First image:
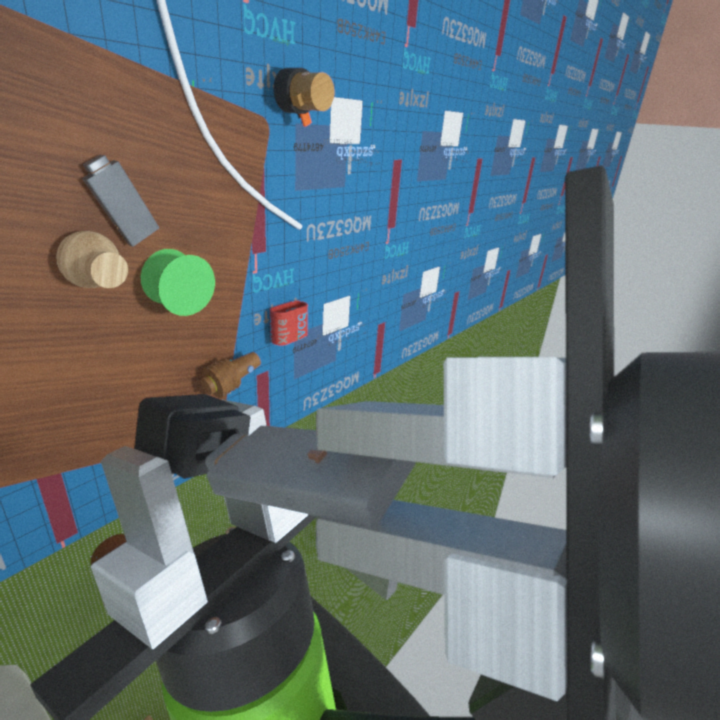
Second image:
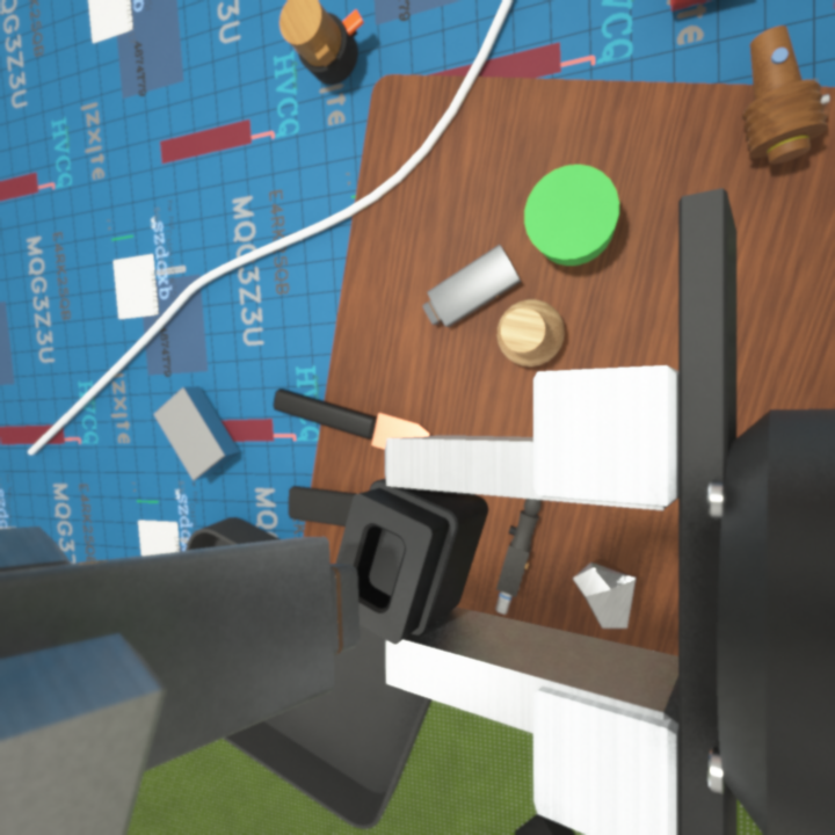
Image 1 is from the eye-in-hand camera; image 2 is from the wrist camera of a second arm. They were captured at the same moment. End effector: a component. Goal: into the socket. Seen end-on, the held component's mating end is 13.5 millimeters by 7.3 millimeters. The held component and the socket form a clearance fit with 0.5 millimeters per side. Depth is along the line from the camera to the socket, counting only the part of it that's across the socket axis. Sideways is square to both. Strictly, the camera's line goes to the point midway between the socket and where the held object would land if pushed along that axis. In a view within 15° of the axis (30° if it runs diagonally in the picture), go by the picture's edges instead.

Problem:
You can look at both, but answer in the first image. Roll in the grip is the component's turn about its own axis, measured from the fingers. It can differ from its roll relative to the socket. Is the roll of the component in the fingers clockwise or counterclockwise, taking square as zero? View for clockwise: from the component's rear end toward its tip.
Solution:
counterclockwise
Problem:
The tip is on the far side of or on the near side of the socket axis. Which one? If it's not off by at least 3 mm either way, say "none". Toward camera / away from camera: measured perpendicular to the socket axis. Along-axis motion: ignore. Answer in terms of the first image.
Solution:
near side
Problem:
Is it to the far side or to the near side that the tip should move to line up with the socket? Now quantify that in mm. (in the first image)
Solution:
3.7 mm to the far side
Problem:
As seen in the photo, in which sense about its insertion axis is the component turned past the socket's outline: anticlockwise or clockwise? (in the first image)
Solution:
anticlockwise
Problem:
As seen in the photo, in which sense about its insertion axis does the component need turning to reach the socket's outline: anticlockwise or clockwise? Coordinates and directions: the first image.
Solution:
clockwise
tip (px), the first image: [224, 455]
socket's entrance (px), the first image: [218, 445]
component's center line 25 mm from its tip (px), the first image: [291, 465]
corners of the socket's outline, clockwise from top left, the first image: [199, 435], [238, 429], [235, 454], [196, 462]
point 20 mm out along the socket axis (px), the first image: [263, 465]
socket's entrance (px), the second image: [376, 568]
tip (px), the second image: [343, 603]
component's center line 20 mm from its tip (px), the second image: [243, 630]
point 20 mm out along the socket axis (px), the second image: [304, 605]
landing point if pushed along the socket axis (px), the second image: [370, 588]
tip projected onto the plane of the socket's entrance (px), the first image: [206, 447]
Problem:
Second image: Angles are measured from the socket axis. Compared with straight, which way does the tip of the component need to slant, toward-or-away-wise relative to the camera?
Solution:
Away from the camera
